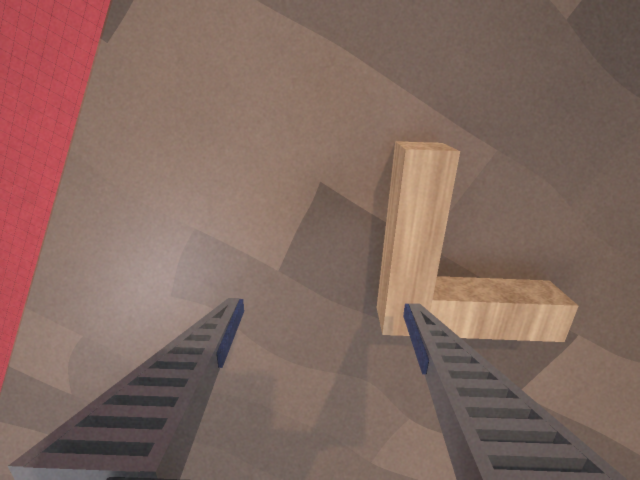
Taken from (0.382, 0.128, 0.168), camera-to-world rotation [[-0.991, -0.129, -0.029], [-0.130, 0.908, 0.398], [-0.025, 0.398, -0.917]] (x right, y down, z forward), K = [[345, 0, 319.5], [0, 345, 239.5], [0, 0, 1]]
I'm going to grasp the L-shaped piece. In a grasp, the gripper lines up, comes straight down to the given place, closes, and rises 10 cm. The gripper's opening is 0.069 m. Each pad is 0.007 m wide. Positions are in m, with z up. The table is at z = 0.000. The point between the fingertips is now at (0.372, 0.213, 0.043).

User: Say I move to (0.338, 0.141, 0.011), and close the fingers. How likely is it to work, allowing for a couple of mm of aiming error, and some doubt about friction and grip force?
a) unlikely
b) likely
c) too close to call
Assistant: c
